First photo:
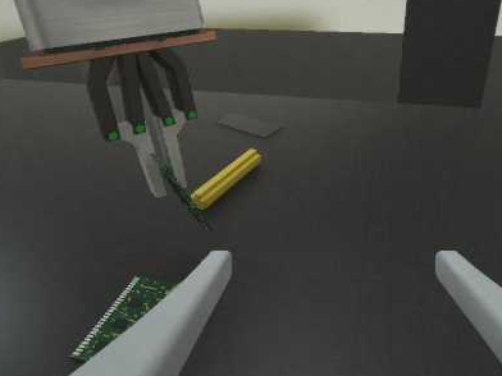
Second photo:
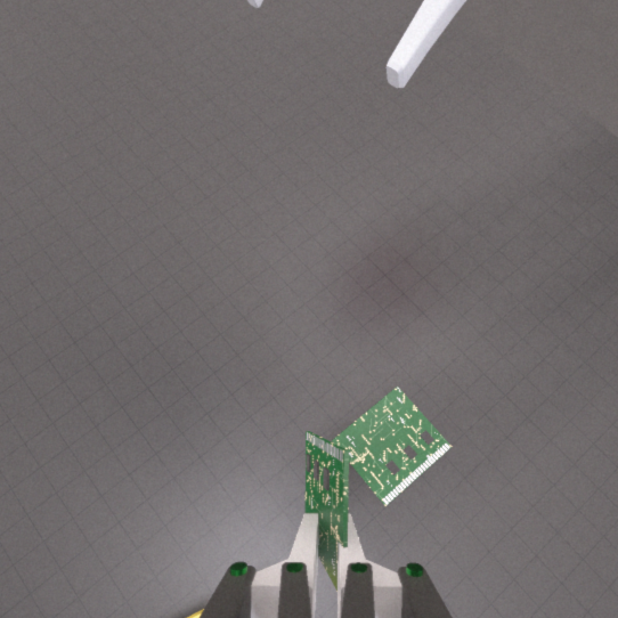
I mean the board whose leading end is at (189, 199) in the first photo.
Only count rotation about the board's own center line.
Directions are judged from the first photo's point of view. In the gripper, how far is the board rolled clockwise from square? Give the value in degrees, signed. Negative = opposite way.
-17
